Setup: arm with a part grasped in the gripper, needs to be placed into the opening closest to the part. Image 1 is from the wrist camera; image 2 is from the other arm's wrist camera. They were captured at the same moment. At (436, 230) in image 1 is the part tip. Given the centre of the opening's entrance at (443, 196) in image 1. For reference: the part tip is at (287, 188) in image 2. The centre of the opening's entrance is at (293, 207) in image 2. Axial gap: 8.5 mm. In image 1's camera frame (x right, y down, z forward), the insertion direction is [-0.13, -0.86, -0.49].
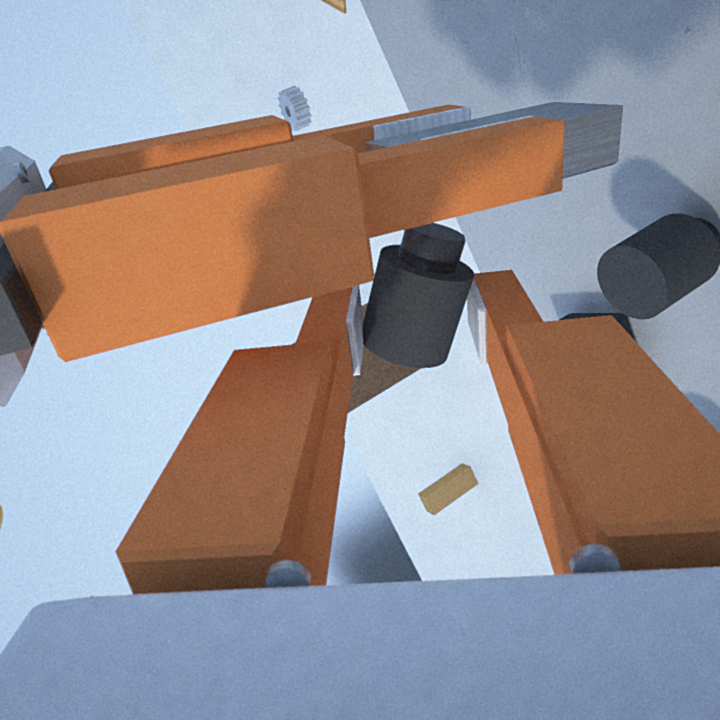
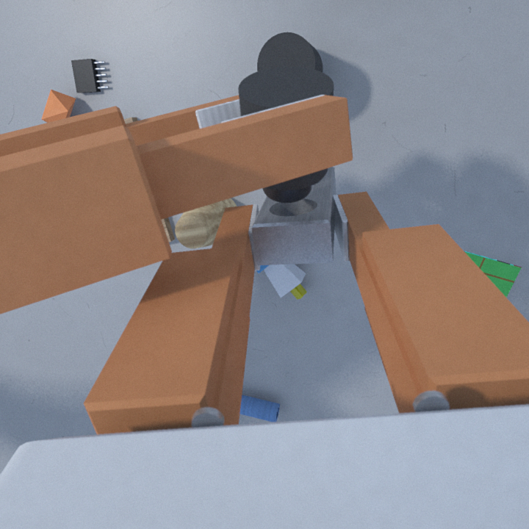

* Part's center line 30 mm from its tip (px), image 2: (286, 108)
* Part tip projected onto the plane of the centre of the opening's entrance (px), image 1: (434, 200)
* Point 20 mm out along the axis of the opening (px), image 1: (446, 264)
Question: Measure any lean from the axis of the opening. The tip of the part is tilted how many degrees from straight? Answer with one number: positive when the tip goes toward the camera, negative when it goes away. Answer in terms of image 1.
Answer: -3°
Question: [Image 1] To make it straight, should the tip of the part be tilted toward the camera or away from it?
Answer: The tip should be tilted 3° toward the camera.
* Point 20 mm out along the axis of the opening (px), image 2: (287, 153)
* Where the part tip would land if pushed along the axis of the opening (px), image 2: (289, 210)
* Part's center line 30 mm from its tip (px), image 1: (409, 325)
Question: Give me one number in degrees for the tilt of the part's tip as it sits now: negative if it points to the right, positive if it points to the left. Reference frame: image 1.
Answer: -19°
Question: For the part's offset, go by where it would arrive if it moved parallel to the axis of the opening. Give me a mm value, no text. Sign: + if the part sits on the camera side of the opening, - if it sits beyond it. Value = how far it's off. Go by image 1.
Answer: 2.6
